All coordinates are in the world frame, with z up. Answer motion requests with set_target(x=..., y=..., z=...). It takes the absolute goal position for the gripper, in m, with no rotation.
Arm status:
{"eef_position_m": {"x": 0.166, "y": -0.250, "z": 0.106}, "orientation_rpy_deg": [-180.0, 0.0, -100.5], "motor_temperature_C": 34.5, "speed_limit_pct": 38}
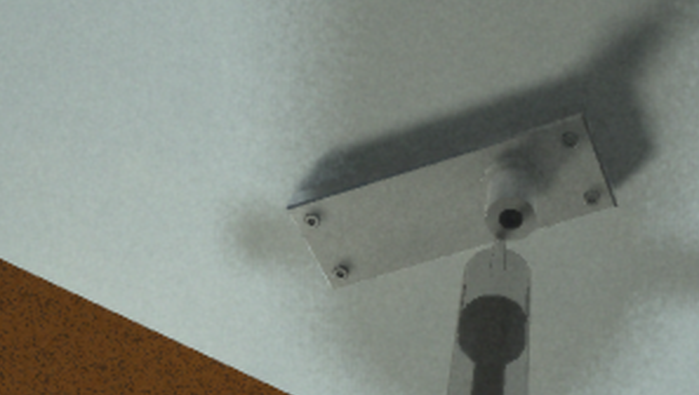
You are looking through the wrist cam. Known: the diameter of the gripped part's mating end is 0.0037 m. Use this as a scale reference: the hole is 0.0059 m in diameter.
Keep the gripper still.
set_target(x=0.166, y=-0.250, z=0.106)

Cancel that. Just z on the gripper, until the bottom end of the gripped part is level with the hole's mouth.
set_target(x=0.166, y=-0.250, z=0.106)
